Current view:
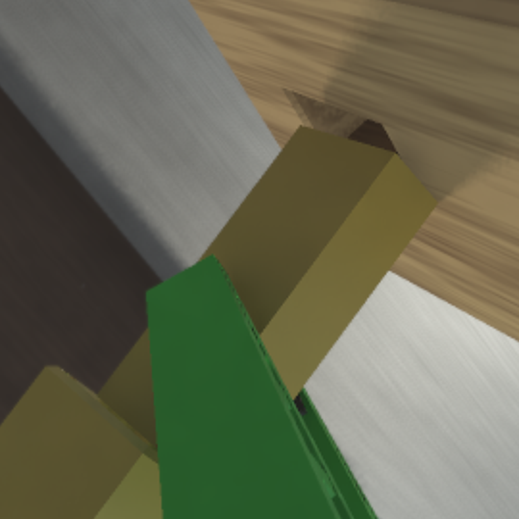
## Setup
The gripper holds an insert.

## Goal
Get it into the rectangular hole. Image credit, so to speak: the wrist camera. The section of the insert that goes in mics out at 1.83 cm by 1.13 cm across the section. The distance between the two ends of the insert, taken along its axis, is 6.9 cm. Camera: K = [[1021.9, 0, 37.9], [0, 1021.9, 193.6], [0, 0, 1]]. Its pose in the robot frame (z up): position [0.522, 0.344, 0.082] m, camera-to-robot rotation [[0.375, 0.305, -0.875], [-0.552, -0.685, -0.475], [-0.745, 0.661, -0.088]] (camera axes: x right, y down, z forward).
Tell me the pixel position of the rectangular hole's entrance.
[350, 143]

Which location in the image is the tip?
[366, 162]

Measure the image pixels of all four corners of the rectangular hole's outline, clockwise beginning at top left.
[286, 92], [380, 126], [420, 199], [325, 157]

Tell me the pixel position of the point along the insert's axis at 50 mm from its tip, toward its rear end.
[145, 459]

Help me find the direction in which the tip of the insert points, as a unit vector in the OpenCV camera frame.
[0.61, -0.79, 0.08]

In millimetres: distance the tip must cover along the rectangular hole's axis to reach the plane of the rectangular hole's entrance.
1.8 mm

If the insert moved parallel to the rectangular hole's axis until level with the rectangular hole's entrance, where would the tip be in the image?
[376, 153]

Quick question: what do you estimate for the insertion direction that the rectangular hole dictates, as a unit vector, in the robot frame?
[0.00, 0.00, -1.00]

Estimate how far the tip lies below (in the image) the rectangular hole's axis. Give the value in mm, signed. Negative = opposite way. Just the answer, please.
3.4

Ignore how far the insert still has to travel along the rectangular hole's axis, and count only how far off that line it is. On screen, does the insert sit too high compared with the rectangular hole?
No

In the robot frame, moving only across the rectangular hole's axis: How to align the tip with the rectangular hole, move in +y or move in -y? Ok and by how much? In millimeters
-y, 0.1 mm

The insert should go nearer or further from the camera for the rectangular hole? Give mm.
Further, 4.3 mm.

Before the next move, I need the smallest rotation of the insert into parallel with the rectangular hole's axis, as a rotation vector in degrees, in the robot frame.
[-10, -5, 0]

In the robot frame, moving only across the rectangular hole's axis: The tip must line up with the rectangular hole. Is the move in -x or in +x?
-x

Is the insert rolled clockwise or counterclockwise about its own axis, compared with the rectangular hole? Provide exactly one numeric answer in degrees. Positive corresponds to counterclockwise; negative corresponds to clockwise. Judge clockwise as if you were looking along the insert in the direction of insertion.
0

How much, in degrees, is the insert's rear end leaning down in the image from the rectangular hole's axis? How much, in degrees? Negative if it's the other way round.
10

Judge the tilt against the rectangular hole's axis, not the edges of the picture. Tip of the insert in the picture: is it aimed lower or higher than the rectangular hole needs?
higher
